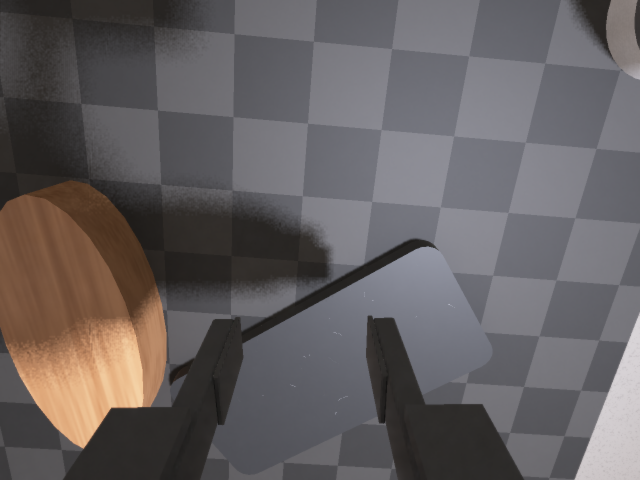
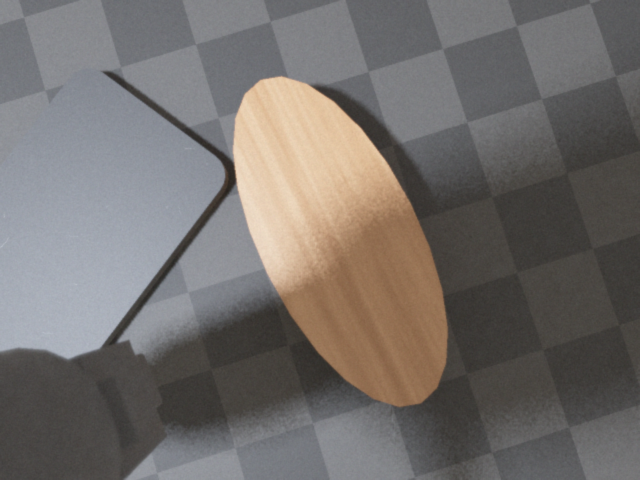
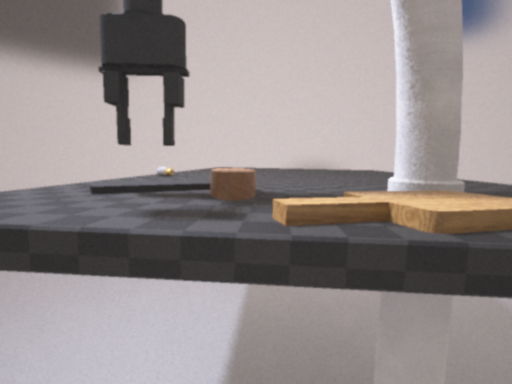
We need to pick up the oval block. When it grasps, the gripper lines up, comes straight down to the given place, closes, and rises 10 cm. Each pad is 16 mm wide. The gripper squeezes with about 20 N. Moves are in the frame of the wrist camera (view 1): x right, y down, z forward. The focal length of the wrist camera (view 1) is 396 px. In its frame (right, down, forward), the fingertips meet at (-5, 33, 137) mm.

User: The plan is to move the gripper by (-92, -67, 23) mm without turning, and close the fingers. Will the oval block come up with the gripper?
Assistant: No.
